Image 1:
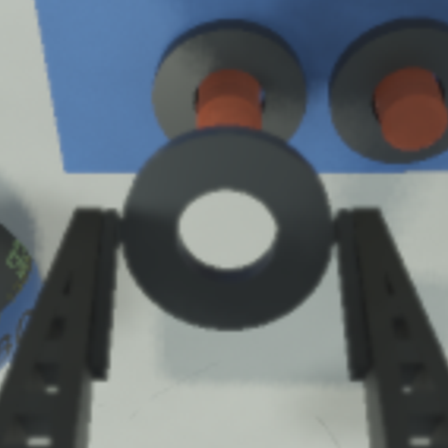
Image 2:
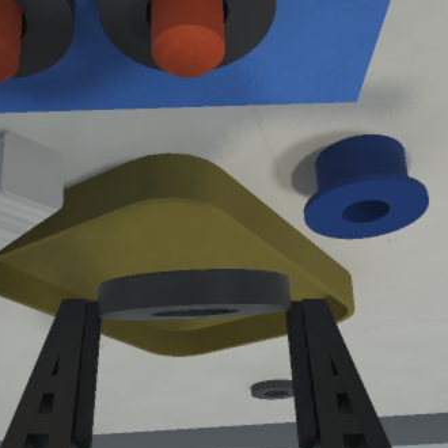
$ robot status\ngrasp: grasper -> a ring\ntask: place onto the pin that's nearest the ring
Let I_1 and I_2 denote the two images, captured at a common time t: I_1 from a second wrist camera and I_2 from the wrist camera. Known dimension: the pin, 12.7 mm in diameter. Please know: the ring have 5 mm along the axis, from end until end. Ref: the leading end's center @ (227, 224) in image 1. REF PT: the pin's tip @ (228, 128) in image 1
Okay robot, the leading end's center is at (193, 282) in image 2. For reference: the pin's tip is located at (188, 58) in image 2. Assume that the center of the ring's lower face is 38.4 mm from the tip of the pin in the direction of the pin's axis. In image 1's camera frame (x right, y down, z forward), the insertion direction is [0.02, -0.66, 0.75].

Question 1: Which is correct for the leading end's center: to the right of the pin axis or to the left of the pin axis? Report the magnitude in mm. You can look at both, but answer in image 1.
0 mm
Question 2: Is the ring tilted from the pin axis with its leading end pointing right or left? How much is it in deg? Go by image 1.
Right, 1 deg
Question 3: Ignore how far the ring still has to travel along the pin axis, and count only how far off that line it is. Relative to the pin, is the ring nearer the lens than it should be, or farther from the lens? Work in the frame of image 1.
Nearer
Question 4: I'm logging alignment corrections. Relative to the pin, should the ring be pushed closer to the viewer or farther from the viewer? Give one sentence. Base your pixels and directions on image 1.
It should be pushed farther from the viewer.
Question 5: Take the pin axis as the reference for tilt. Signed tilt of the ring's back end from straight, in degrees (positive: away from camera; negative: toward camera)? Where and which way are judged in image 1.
-16°
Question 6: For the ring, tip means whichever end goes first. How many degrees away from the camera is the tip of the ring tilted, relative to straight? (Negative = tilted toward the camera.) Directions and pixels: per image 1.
16°
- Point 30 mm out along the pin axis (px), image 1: (227, 227)
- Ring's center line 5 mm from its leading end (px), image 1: (226, 238)
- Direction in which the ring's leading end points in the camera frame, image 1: [0.04, -0.42, 0.91]
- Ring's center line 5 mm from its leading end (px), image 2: (194, 312)
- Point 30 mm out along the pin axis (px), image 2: (192, 213)
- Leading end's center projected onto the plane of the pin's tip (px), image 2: (188, 88)
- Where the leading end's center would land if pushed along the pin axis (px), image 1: (229, 93)
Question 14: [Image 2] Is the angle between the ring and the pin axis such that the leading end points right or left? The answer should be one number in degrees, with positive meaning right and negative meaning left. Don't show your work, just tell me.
-1
